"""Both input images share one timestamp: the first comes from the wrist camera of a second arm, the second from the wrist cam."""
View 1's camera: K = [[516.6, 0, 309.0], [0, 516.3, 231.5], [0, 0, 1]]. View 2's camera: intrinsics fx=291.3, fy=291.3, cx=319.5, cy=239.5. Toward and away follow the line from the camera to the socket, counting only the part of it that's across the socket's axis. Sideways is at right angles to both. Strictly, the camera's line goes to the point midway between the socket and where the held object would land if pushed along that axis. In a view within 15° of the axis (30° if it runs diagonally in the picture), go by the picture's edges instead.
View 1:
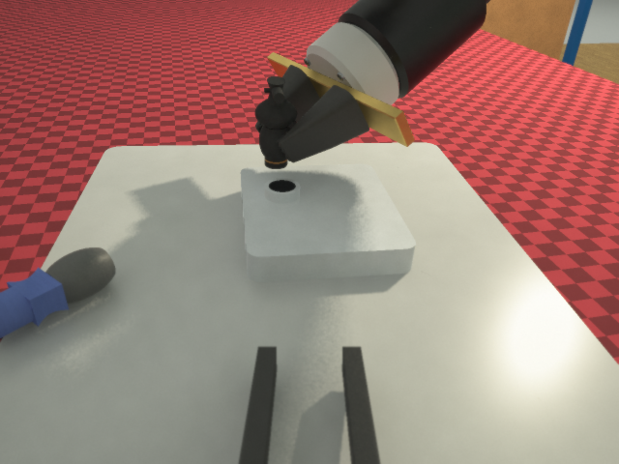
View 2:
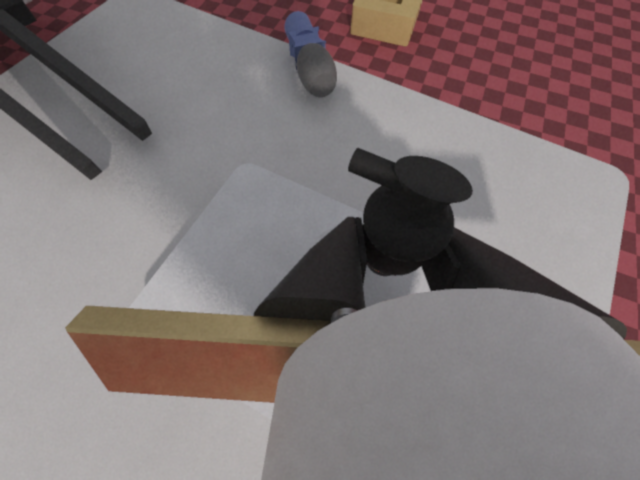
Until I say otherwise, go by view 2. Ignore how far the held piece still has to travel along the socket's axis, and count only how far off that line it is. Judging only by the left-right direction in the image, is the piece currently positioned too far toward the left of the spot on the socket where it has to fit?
No
